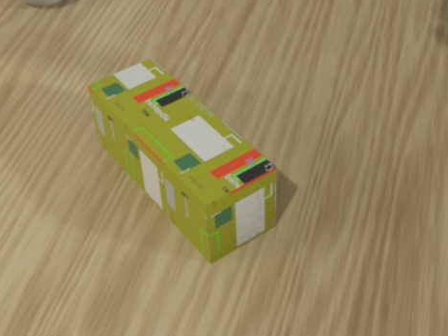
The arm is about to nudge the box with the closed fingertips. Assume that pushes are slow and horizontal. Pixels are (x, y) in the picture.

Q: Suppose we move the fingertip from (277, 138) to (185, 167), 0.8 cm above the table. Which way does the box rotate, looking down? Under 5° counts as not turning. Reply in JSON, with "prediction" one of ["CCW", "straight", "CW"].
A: {"prediction": "straight"}
